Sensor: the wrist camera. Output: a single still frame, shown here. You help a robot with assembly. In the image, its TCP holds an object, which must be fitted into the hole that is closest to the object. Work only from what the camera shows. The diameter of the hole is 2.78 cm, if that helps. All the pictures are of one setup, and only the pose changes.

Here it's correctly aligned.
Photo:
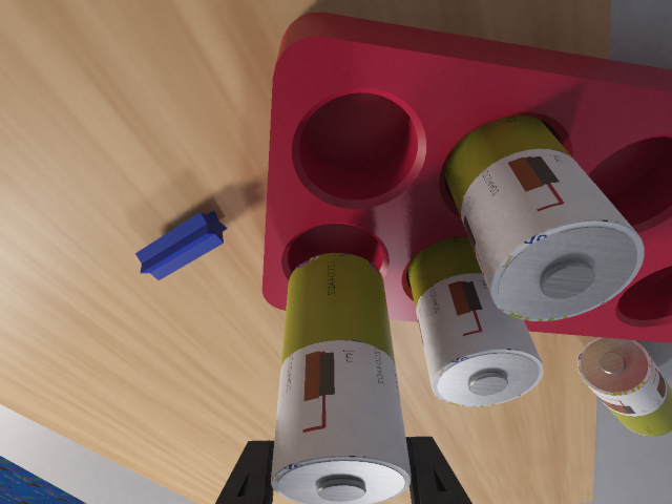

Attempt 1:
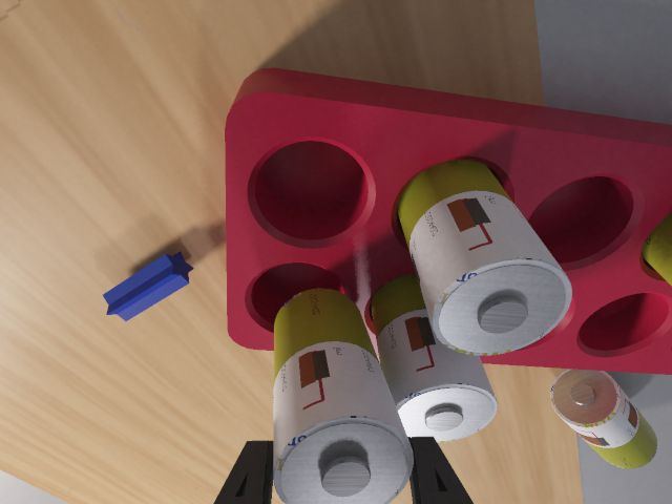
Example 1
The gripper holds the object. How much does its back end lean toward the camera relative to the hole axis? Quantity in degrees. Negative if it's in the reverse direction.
16
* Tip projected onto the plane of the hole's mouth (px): [318, 314]

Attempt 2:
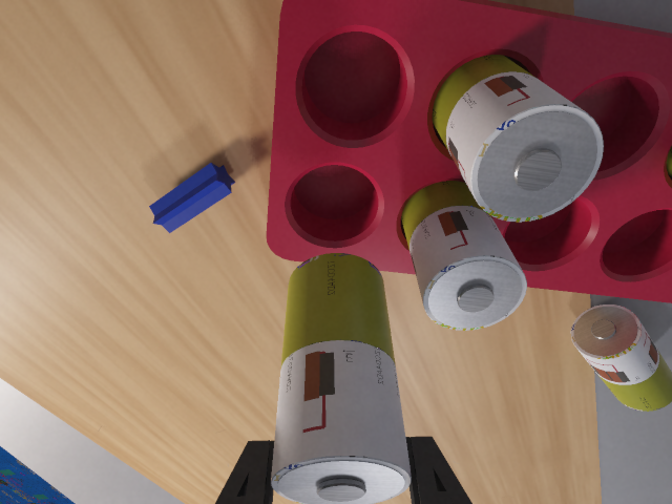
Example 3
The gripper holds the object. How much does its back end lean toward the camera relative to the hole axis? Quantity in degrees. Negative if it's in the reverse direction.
-5
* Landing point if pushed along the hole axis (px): [335, 231]

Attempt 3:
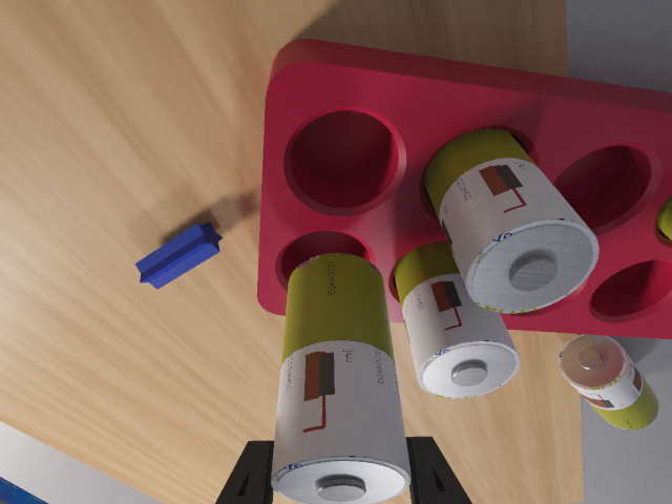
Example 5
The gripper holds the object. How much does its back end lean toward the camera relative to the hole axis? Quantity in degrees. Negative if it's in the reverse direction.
-2
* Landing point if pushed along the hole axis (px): [333, 254]

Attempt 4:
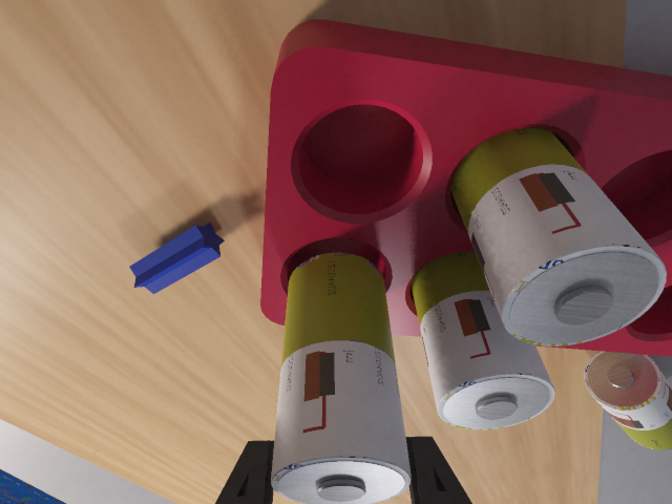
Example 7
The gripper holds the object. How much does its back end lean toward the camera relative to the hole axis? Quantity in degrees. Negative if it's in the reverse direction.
0
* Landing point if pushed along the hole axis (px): [336, 279]
